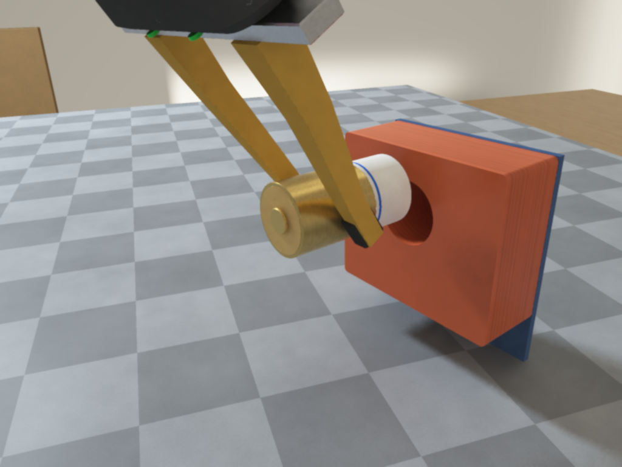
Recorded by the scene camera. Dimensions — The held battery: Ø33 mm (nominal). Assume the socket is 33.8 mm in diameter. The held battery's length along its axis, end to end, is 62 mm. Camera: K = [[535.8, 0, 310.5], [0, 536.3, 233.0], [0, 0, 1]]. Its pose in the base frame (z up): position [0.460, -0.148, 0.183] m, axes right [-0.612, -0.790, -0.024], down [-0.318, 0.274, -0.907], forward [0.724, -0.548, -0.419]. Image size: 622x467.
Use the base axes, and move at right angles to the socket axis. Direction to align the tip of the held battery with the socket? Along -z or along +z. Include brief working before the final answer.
Move down in the image ≈ 14.5 mm, along [-0.50, 0.00, -0.87]
Move farther from the camera ≈ 5.4 mm, along [0.87, 0.00, -0.50]
z: 14.5 × -0.87 + 5.4 × -0.5 = -15.3 mm
So: -z

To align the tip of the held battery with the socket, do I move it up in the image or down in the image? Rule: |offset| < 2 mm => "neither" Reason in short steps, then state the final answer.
Leading end at (386, 188), socket at (406, 212)
Gap along the axis ≈ 12.3 mm
Pushed straight in, it lands at (404, 182)
Its miss has a component of 29.3 px up in the image
Scale that way ≈ 2.02 px/mm
Offset = 29.3 / 2.02 = 14.5 mm
So: down

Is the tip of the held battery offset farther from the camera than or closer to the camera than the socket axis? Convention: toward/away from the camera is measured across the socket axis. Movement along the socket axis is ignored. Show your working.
Leading end at (386, 188), socket at (406, 212)
Gap along the axis ≈ 12.3 mm
Pushed straight in, it lands at (404, 182)
Its miss has a component of 7.7 px closer to the camera
Scale that way ≈ 1.43 px/mm
Offset = 7.7 / 1.43 = 5.4 mm
So: closer

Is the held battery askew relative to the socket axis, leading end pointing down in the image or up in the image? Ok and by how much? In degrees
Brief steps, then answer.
Leading end at (386, 188)
50 mm back along its center line: (301, 214)
If it were straight, that would be at (303, 215)
The difference has a component of 1.1 px up in the image
At about 2.34 px/mm, that's 1.1 / 2.34 = 0.5 mm
Its rear end leans asin(0.5 / 50) = 1° that way, so its leading end points down in the image
So: 1° down

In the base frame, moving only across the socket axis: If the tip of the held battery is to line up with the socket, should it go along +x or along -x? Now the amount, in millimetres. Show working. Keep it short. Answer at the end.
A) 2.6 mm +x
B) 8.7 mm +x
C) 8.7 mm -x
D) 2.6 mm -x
Move down in the image ≈ 14.5 mm, along [-0.50, 0.00, -0.87]
Move farther from the camera ≈ 5.4 mm, along [0.87, 0.00, -0.50]
x: 14.5 × -0.5 + 5.4 × 0.87 = -2.6 mm
So: D

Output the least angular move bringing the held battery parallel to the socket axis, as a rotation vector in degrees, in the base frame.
[0, 0, 1]

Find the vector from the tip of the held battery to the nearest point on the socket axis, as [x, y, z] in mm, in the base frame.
[-2.5, 0.0, -15.3]

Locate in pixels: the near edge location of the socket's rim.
(430, 205)

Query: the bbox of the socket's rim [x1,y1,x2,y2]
[382, 179, 433, 245]

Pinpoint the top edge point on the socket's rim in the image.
(395, 180)

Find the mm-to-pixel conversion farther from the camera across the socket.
1.4

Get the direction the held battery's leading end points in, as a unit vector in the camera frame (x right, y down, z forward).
[0.80, -0.27, 0.53]
